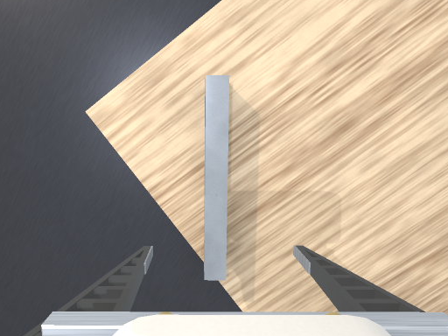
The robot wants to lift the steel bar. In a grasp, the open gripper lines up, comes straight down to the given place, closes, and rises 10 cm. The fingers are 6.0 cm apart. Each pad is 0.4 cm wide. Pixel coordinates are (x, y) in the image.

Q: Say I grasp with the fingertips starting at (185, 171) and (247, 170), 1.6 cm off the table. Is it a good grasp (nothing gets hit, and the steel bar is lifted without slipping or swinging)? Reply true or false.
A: true
